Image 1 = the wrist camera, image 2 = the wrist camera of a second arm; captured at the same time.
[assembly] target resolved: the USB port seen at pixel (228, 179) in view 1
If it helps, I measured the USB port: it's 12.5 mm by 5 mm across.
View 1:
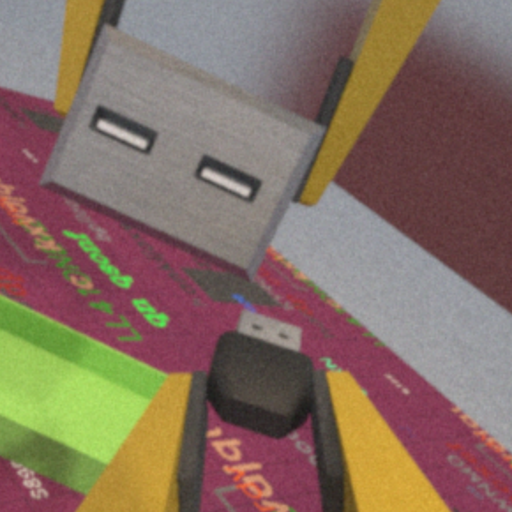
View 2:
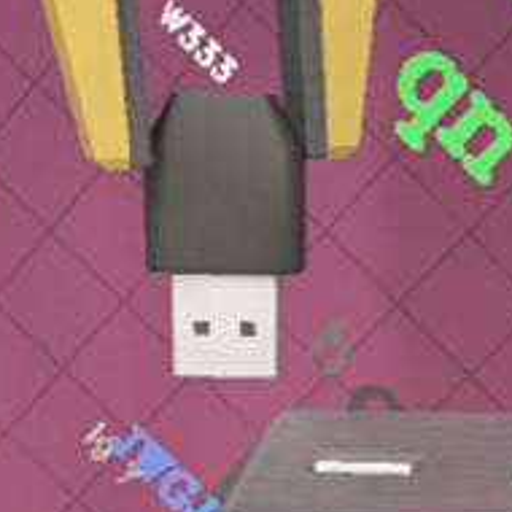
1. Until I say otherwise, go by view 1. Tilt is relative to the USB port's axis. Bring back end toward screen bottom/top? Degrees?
Toward screen top, 11°

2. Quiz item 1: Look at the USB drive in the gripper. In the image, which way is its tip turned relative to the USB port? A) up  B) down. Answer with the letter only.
A

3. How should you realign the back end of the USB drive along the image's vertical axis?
Tilt it up

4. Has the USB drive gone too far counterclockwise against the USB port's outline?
Yes

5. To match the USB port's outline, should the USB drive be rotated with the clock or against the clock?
with

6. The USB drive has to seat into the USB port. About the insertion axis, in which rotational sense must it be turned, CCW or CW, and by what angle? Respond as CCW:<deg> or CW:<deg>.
CW:7

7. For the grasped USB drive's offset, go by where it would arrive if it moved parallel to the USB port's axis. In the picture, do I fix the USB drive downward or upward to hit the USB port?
Fix it upward in the picture.

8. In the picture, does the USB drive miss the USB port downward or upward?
It misses downward in the picture.

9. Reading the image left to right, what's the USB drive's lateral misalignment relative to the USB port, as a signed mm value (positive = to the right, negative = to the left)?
+7.9 mm

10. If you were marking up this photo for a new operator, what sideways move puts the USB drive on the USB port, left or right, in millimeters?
Left, 7.9 mm

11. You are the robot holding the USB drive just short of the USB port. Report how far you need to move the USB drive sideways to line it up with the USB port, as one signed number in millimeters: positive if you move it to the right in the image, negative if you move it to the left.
-7.9 mm

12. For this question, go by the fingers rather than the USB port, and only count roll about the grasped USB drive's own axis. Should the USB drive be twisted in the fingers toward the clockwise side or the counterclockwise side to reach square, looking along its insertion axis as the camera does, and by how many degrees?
the counterclockwise side, 19 degrees

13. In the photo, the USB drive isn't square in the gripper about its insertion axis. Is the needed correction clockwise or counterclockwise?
Counterclockwise

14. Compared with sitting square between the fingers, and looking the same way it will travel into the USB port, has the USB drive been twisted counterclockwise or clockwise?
clockwise

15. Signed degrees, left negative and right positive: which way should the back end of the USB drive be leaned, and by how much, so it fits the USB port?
+6°
